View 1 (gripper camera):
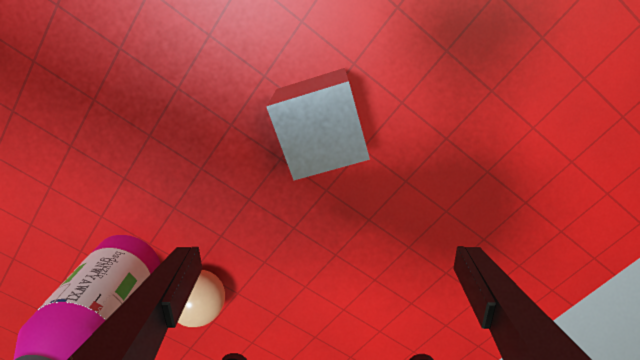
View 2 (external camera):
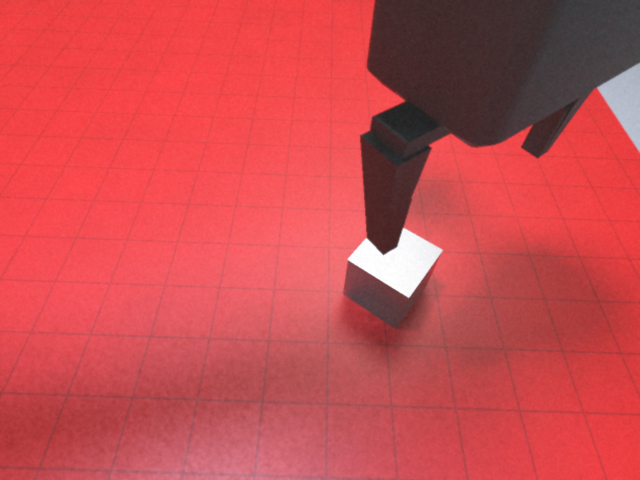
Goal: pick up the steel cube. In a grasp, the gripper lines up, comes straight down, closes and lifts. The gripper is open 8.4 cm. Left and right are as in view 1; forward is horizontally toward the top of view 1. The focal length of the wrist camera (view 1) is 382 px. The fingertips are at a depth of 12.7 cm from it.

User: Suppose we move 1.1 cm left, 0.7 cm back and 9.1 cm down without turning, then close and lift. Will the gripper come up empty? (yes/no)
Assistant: yes
